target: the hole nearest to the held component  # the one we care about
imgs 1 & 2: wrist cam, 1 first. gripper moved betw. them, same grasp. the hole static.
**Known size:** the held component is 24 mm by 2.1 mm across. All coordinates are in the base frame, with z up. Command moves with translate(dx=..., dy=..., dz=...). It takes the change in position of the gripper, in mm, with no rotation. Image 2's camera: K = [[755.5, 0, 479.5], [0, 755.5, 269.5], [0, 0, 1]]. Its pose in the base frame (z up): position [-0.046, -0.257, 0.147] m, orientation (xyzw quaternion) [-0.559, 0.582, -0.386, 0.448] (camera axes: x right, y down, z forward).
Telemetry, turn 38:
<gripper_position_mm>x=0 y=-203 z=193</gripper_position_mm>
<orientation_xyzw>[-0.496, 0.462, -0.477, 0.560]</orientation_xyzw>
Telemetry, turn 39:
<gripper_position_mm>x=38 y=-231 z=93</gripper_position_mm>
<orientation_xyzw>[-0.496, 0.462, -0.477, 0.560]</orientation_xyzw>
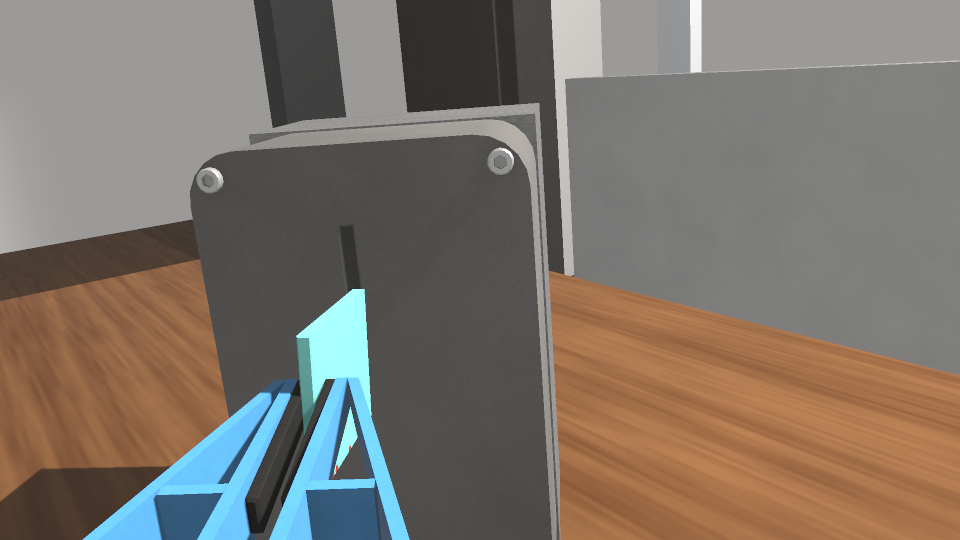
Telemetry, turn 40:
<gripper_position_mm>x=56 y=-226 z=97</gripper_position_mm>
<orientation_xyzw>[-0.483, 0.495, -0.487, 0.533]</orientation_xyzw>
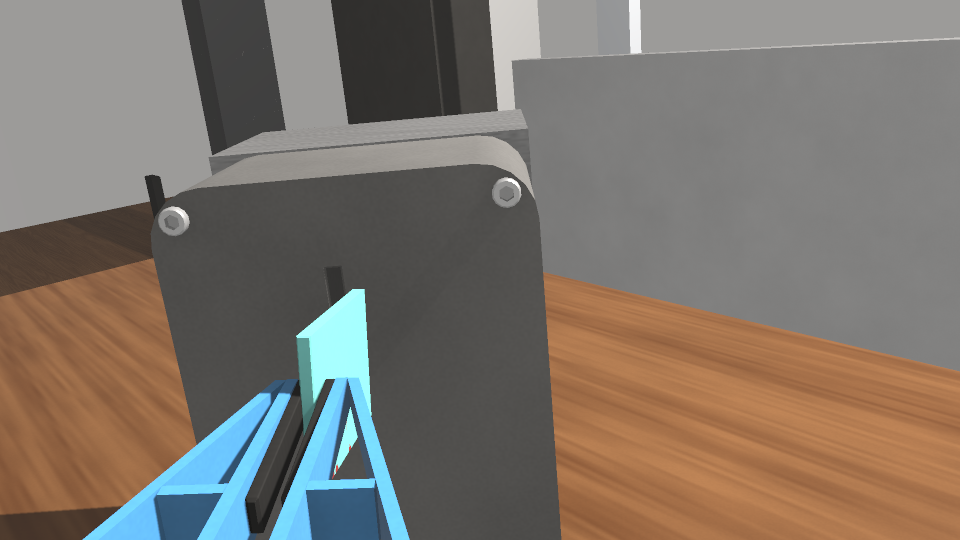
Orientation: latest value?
[-0.483, 0.495, -0.487, 0.533]

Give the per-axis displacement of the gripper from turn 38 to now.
x=56 y=-23 z=-96
